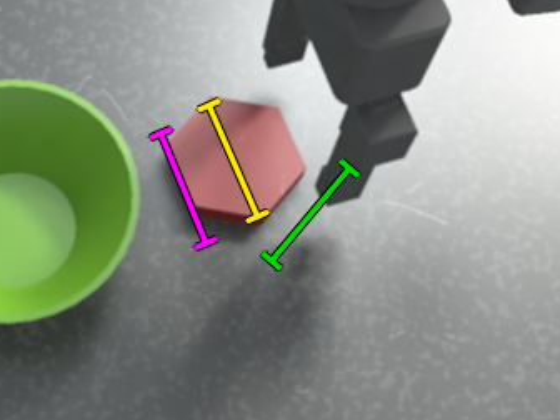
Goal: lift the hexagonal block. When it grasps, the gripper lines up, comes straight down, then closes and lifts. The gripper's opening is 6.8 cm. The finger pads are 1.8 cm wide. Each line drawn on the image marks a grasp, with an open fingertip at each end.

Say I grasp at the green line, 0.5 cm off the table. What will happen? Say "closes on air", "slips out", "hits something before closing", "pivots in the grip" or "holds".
closes on air
